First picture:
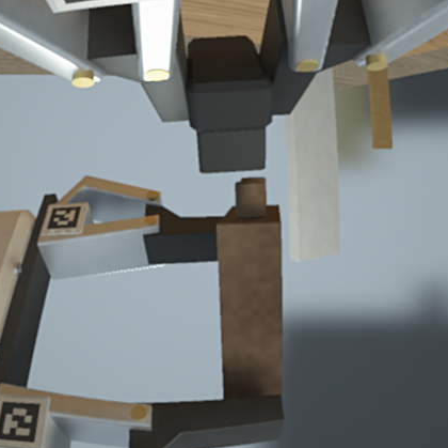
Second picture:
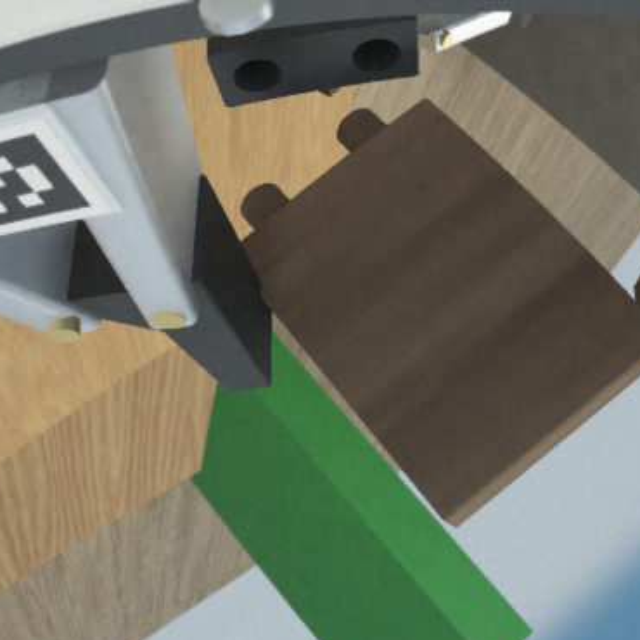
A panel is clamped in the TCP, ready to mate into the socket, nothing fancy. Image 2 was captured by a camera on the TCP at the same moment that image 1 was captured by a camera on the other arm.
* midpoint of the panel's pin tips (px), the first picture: [251, 179]
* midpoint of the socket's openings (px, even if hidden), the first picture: [227, 136]
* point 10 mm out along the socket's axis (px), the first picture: [228, 166]
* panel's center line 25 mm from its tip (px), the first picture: [253, 257]
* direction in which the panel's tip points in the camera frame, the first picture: [-0.04, -1.00, -0.09]
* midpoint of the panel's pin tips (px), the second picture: [305, 160]
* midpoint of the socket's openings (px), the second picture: [316, 65]
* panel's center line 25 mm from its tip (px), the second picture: [384, 243]
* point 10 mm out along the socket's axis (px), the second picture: [321, 101]
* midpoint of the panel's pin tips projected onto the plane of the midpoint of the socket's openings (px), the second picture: [298, 92]
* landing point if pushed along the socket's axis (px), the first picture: [250, 127]

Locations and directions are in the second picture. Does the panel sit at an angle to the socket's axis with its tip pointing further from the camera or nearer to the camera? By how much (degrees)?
further, 4.3 deg

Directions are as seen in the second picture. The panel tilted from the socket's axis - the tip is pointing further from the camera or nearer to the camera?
further

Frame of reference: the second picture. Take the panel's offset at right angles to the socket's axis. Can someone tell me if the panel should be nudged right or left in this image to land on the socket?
It should be nudged right.

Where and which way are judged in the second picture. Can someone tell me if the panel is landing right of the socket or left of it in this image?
It's landing left of it.

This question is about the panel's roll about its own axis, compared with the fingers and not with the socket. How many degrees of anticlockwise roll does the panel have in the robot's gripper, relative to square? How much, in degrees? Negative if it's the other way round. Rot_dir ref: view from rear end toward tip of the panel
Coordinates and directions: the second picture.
9.1

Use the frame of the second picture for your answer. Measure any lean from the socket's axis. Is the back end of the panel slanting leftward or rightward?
It slants rightward.

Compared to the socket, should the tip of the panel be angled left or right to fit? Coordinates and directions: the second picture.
Right.

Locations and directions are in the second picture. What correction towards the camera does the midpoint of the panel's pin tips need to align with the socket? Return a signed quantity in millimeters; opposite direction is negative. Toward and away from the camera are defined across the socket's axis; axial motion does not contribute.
7.7

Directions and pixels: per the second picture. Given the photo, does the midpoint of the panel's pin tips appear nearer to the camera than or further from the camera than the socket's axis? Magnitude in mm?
further, 7.7 mm

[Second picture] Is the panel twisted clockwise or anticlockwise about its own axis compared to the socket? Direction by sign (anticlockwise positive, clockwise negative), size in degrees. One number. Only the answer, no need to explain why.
8.5

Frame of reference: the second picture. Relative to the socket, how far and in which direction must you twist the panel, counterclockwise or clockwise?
Twist it 8.5° clockwise.

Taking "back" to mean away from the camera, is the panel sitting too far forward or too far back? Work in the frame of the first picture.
too far back

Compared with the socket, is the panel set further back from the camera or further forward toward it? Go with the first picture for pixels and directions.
Further back

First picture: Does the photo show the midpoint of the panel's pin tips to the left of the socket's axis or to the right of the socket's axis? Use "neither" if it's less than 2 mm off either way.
right

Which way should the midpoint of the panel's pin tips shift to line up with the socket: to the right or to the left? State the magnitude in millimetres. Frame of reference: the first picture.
left, 6.9 mm
